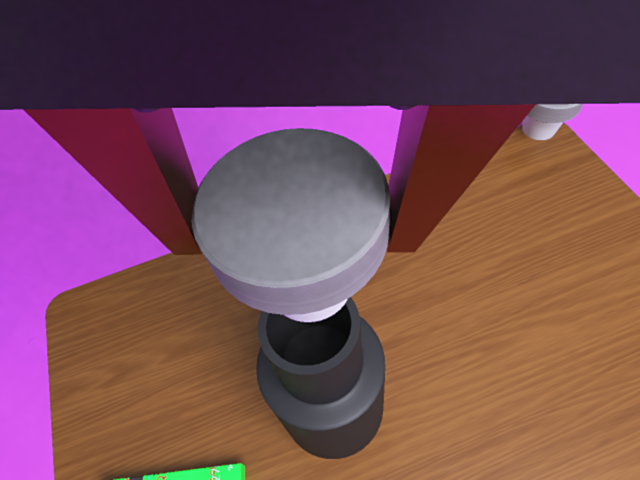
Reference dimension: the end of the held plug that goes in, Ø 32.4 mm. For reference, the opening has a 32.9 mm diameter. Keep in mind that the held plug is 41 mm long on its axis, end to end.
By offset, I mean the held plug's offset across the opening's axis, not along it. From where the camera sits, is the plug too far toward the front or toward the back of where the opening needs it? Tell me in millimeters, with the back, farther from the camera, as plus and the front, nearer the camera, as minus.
-7.4 mm
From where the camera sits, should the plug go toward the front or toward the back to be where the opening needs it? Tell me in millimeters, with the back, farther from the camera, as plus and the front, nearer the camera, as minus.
+7.4 mm
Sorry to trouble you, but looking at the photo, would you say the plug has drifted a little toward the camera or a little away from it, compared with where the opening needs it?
toward
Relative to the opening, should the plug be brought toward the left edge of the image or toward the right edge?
It should be brought toward the left edge.
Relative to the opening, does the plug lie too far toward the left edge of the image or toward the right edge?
It lies too far toward the right edge.
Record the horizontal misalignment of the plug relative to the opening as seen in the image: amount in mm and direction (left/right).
4.1 mm right
